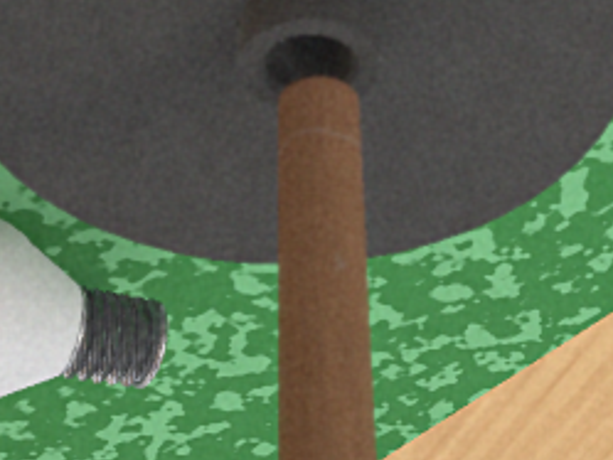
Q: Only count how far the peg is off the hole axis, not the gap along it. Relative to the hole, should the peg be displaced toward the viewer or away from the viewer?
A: Toward the viewer
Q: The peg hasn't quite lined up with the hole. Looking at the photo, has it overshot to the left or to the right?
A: It has overshot to the right.
